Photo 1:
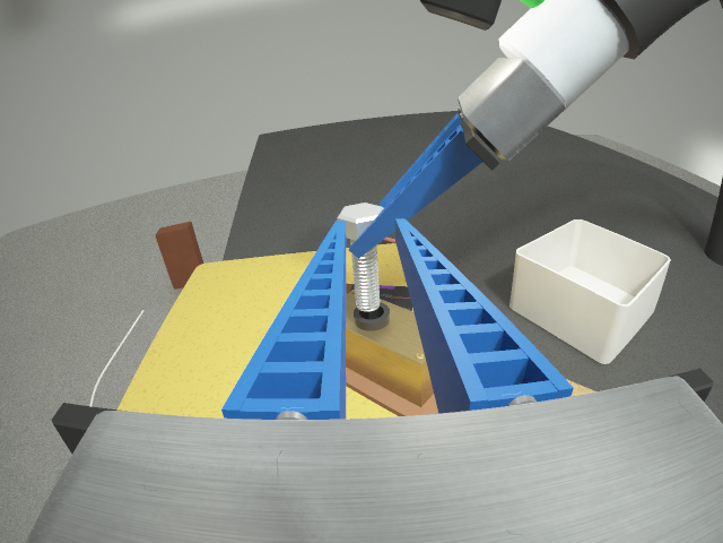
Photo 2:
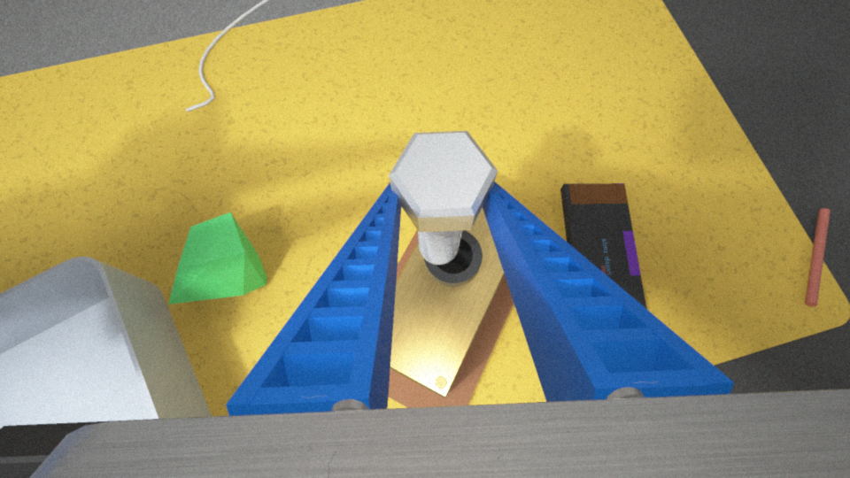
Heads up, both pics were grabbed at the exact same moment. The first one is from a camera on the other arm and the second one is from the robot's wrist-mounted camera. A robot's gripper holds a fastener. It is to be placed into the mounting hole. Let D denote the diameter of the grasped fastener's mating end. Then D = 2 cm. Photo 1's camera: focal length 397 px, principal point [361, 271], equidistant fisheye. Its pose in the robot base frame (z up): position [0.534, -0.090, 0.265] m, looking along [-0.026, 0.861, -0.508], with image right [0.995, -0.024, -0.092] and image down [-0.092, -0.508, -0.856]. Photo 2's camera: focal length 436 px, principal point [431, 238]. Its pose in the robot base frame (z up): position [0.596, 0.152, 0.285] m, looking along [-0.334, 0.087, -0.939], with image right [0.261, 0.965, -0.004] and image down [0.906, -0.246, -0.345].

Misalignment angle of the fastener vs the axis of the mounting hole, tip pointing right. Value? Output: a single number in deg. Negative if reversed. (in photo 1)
-1

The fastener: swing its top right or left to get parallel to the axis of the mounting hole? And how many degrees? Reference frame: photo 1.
1° left

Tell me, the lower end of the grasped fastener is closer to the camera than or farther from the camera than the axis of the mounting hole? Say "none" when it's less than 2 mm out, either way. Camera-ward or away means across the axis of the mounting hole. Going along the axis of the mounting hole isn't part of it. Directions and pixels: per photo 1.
closer

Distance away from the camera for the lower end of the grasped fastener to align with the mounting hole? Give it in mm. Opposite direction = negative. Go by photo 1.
7.5

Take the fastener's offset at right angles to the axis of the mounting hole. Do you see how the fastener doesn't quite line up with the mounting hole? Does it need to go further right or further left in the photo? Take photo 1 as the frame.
It needs to go further right.

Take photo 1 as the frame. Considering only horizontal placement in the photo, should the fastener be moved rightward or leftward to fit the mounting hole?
It should be moved rightward.
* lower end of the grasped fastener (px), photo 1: [368, 305]
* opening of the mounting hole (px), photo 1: [371, 312]
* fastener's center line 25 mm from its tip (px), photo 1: [366, 279]
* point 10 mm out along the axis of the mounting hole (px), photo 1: [370, 302]
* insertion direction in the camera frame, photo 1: [0.09, 0.86, 0.51]
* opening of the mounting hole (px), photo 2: [453, 254]
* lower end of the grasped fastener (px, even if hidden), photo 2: [438, 246]
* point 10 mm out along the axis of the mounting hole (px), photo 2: [454, 248]
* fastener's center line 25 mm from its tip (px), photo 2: [439, 229]
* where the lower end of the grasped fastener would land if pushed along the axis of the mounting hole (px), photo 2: [438, 254]
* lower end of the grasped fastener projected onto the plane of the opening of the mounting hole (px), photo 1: [369, 317]
